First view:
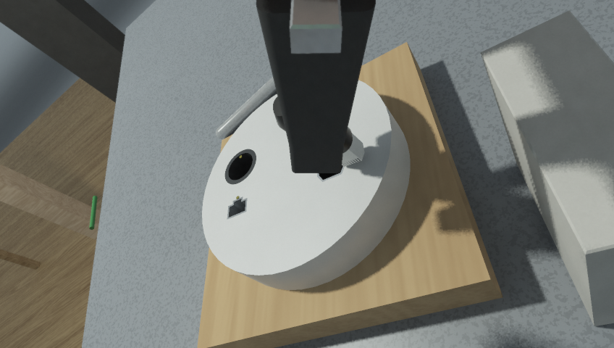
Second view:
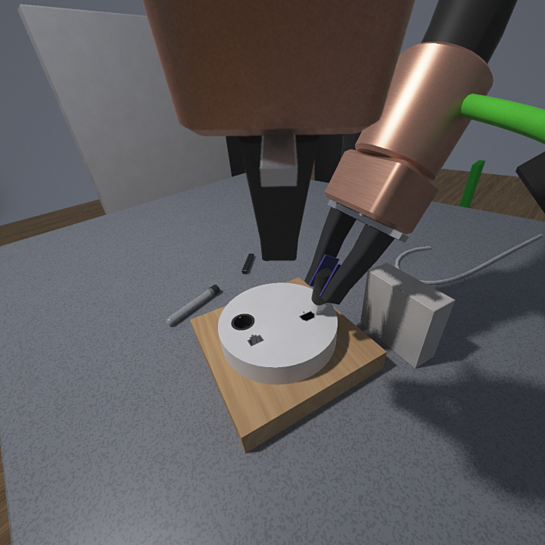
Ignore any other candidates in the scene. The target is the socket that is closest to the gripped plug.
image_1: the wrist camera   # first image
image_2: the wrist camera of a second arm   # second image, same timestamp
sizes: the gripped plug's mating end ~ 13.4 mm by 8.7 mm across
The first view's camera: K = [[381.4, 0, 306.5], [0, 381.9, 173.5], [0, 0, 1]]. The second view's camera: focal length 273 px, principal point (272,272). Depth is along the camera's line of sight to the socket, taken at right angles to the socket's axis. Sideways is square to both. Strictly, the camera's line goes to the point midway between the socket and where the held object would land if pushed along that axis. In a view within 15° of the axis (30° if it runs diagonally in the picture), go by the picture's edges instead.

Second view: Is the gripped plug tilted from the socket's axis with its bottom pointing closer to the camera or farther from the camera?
farther
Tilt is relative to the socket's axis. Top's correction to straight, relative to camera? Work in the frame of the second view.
10° away from the camera.
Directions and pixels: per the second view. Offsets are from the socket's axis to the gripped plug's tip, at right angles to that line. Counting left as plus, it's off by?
-9.9 mm
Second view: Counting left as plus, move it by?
9.9 mm
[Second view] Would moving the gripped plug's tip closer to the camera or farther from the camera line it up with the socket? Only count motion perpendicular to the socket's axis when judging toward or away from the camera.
closer
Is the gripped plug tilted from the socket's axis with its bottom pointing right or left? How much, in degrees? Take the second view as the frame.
left, 7 degrees
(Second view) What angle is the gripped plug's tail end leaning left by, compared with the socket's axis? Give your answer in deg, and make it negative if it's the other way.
-7
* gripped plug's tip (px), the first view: (351,155)
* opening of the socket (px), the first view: (330,169)
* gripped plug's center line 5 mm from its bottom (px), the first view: (347,152)
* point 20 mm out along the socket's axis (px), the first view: (309,147)
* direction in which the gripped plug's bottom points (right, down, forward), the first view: [0.52, 0.31, 0.79]
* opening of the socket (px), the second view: (307,316)
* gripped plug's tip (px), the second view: (317,310)
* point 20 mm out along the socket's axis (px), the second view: (307,301)
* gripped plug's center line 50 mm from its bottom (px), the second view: (325,276)
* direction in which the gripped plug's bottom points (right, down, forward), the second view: [-0.03, 0.71, 0.70]
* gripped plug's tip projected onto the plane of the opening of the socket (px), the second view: (317,311)
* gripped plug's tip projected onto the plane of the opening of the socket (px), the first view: (353,158)
